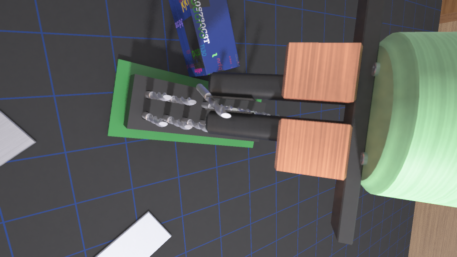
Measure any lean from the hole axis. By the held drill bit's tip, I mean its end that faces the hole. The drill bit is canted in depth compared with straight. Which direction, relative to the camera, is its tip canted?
Away from the camera

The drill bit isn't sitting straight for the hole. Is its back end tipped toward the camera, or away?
Toward

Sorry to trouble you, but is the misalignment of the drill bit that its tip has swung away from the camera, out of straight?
Yes

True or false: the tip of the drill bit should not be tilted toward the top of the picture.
True

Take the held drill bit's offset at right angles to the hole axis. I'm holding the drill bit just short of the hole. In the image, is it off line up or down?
up

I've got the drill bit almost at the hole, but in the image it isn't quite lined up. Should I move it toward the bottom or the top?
bottom

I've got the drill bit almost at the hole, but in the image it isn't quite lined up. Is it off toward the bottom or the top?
top

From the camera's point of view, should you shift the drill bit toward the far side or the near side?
The far side
